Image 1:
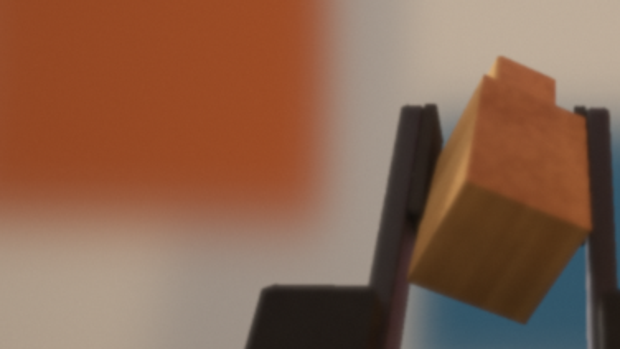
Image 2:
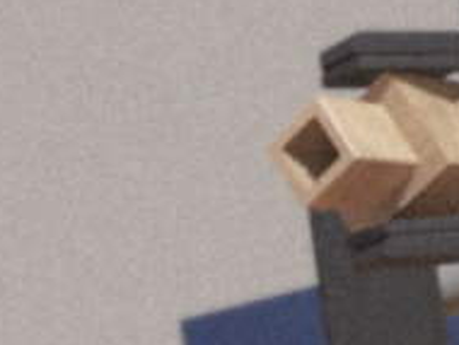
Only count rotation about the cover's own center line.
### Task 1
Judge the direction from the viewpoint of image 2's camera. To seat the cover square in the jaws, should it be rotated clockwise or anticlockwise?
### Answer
clockwise
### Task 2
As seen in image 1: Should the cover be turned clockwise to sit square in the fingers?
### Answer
no
